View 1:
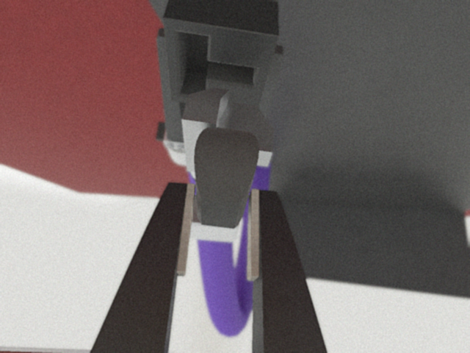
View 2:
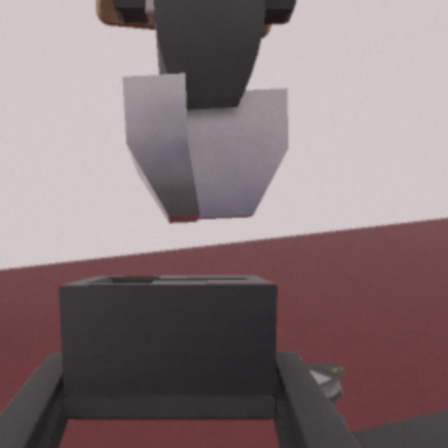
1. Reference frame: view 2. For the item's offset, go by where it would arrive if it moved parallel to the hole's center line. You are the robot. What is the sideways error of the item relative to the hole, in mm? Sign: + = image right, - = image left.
+8 mm
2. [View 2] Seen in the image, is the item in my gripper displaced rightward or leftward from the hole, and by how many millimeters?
Rightward, 8 mm
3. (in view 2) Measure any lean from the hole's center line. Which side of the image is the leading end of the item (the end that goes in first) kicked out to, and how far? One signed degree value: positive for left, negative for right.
-2°
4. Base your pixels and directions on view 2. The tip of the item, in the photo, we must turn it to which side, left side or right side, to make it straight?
left
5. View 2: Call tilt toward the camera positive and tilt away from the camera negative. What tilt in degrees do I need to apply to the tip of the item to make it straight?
-2°
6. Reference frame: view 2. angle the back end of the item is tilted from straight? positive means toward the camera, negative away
-2°
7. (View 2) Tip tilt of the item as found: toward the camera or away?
As found, the tip is tilted 2° toward the camera.
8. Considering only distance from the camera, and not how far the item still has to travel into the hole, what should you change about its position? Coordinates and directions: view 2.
Move it farther from the camera
